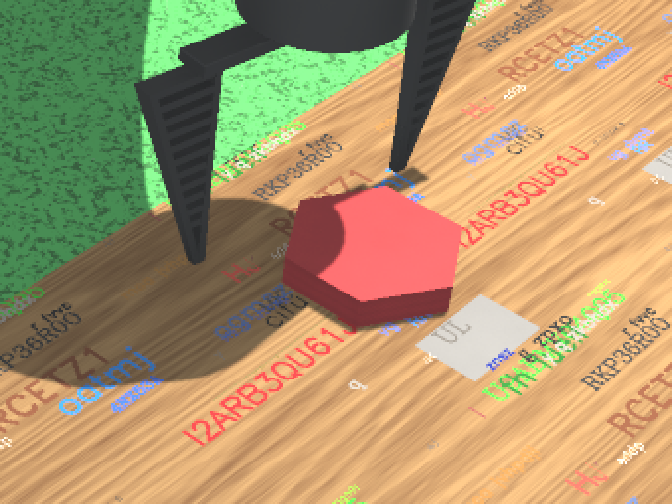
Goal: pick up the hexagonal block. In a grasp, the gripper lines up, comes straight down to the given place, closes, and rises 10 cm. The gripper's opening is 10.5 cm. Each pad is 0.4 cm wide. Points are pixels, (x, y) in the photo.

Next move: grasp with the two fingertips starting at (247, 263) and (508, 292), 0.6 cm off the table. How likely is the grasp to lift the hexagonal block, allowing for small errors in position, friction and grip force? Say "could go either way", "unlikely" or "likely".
likely
